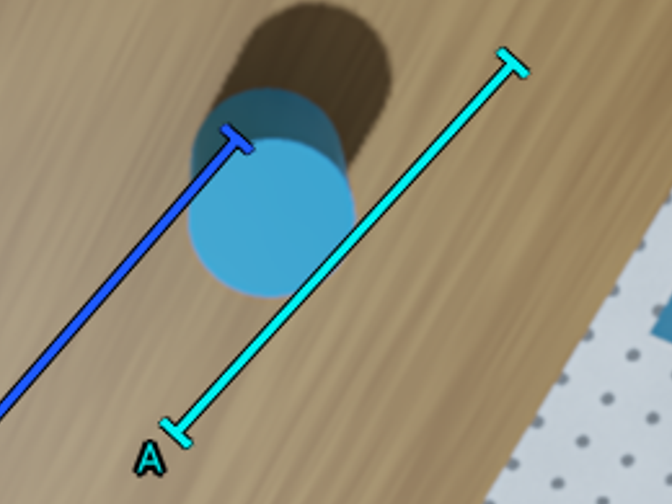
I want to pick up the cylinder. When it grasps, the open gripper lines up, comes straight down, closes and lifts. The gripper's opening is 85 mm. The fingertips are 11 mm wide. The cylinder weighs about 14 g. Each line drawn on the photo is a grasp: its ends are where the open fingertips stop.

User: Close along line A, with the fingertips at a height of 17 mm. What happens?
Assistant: A finger catches its edge, and pushes it aside.
